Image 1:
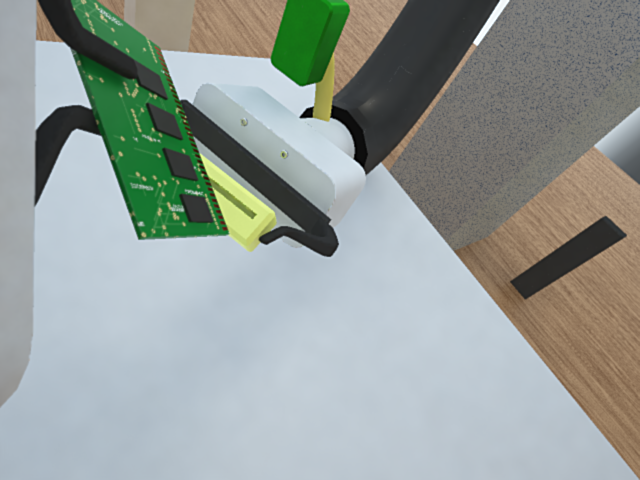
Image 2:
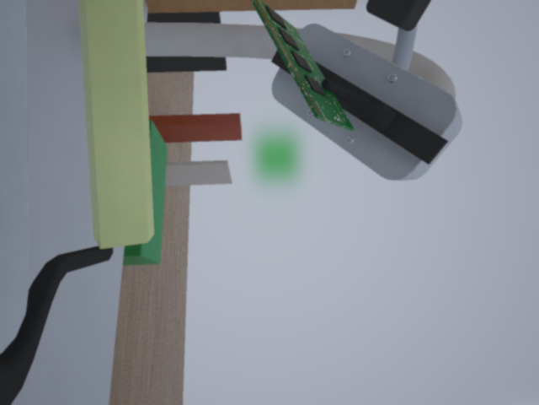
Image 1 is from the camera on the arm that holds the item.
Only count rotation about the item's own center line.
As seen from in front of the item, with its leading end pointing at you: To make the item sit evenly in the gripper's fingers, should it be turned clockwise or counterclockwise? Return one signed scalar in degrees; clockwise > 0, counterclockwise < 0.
-23
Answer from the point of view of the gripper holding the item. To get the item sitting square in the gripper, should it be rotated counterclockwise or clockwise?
clockwise
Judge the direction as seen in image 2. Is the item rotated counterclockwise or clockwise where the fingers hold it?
clockwise
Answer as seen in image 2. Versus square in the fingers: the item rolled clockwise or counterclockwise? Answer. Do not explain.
clockwise
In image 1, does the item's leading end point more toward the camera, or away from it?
away
